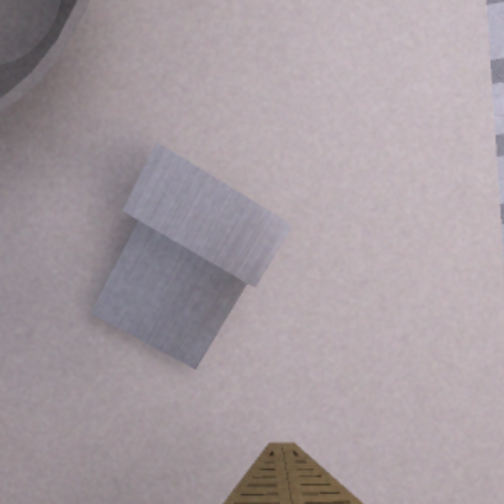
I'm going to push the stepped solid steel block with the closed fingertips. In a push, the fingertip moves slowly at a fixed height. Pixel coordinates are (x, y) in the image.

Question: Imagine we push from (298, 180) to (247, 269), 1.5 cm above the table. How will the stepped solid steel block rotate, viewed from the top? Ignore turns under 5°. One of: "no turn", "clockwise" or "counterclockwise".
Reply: clockwise

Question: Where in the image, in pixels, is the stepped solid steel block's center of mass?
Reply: (198, 243)

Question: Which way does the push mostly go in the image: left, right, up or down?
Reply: down
